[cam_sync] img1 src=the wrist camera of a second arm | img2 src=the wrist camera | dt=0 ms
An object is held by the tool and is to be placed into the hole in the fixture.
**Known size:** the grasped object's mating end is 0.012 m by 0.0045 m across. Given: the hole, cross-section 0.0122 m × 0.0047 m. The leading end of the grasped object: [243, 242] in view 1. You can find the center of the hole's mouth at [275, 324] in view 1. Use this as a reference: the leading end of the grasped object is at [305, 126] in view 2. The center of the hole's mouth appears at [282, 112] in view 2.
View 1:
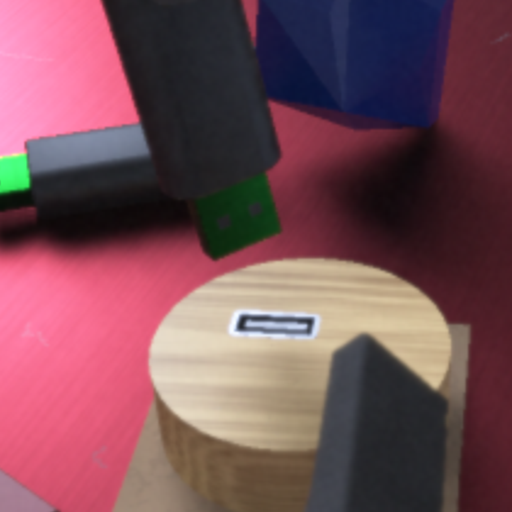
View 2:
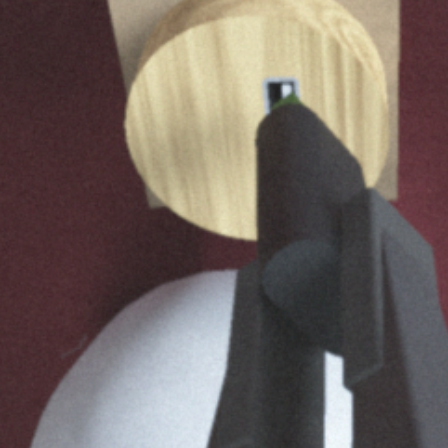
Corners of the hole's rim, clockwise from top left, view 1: [239, 313], [315, 317], [311, 336], [233, 332]
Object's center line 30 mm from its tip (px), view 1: [190, 61]
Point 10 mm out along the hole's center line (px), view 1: [270, 274]
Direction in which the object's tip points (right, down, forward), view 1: [0.13, 0.83, 0.55]
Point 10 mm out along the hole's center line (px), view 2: [280, 144]
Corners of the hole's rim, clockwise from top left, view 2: [266, 81], [294, 80], [298, 141], [272, 142]
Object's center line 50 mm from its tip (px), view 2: [327, 285]
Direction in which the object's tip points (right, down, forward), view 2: [-0.07, -0.50, 0.86]
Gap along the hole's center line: 12 mm
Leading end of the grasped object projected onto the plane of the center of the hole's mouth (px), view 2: [307, 86]
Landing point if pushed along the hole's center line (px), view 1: [249, 305]
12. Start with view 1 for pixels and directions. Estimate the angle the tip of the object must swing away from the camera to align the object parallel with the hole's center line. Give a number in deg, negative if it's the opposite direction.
7.0
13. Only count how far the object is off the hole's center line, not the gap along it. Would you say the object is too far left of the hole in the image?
Yes
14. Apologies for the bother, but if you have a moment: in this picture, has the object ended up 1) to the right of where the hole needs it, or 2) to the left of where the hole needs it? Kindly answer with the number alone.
2
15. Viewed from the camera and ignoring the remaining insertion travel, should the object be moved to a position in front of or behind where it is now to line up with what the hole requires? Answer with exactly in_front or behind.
in_front
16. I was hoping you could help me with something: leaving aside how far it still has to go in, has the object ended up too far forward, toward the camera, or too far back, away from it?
back
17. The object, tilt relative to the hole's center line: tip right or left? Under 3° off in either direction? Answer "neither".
Right
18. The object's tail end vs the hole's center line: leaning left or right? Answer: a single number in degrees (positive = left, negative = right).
9.3
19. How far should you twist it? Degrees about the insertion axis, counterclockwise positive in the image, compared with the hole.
-36.9
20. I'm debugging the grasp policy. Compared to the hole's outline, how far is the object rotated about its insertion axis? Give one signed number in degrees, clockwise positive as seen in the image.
-36.9°
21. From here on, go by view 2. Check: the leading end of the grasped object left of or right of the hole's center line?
Right
